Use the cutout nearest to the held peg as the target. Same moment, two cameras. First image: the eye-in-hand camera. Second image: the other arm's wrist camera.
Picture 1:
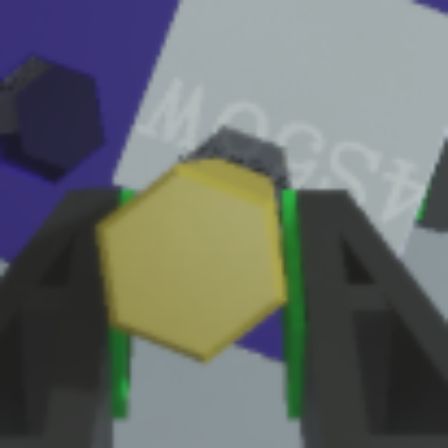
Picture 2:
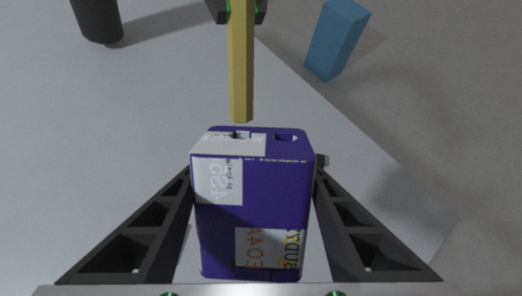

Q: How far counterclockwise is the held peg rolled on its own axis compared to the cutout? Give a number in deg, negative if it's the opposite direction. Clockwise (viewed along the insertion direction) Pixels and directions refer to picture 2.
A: -1

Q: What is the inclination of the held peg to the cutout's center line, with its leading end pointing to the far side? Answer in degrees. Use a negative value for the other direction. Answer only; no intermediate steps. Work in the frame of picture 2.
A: 2

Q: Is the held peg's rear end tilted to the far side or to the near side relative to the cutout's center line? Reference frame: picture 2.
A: Near side

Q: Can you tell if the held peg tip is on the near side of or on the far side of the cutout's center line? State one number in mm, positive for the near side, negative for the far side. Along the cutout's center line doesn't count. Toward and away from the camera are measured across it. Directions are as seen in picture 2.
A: -2

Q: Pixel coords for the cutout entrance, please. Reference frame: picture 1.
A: (232,191)

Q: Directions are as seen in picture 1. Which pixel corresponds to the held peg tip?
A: (226,215)

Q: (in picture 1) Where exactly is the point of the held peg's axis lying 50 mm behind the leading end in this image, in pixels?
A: (203,247)

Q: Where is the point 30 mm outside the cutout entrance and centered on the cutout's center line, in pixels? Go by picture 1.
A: (219,215)

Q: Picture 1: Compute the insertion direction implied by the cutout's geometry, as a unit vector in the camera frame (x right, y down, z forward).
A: [0.00, -0.01, 1.00]

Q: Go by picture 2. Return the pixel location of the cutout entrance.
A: (241,134)

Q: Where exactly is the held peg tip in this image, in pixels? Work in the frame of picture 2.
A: (241,120)

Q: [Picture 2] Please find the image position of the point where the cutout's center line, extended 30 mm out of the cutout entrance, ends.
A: (241,63)

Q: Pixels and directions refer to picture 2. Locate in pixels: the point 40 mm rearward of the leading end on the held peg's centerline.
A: (240,17)

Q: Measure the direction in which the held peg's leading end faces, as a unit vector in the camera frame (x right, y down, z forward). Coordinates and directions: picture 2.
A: [-0.03, 0.91, 0.41]

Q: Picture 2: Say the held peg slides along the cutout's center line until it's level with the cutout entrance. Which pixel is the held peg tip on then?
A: (241,133)

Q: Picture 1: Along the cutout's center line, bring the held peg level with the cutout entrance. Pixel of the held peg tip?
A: (228,210)
